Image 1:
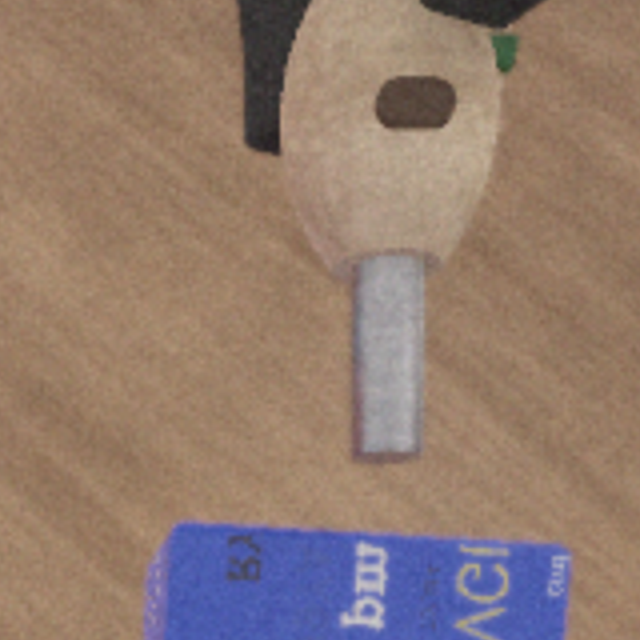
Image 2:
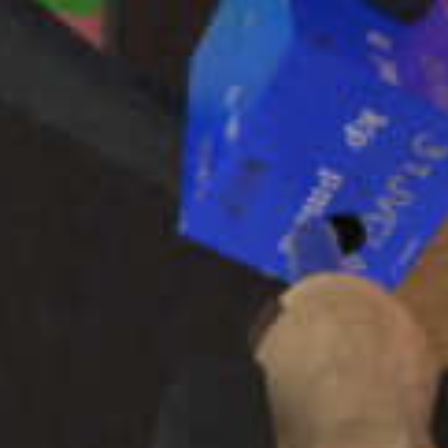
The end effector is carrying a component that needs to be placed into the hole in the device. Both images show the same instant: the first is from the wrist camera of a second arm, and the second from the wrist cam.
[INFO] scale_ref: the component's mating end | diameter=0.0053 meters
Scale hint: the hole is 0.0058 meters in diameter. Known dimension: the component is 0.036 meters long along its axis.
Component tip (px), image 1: (386, 457)
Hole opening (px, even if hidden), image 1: (381, 562)
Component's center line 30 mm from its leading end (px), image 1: (387, 49)
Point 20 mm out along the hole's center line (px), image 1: (399, 303)
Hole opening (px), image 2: (341, 235)
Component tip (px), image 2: (310, 239)
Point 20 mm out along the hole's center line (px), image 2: (356, 337)
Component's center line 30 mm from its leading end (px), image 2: (350, 408)
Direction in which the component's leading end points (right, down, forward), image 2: [-0.01, -0.56, 0.83]
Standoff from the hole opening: 7.1 mm
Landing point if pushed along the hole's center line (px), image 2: (307, 206)
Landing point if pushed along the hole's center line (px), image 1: (379, 553)

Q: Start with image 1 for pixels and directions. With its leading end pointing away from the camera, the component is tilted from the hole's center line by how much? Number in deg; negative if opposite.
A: -1.1

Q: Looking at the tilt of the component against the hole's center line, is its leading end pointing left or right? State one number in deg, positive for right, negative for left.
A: +3.7

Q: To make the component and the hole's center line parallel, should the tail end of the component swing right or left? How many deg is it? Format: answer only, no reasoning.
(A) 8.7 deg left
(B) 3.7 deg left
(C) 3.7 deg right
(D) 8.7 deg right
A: C

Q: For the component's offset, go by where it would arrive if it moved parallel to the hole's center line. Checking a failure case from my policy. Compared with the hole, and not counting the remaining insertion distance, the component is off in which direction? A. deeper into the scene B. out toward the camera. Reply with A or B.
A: B

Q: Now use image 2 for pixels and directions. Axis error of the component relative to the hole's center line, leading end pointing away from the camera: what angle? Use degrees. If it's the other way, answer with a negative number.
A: +1.5

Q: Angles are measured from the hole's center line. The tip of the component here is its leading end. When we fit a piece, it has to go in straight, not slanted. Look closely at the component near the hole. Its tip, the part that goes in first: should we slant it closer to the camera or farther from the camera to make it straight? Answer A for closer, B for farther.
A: A

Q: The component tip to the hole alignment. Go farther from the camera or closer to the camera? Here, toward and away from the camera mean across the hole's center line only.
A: Farther

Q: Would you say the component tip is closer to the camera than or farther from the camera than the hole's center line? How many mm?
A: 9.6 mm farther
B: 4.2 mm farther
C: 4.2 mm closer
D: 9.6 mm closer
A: C

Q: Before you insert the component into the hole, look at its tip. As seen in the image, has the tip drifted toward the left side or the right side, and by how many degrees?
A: The left side, 3.5 degrees

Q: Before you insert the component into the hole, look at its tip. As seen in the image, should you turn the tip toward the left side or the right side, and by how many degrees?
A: The right side, 3.5 degrees
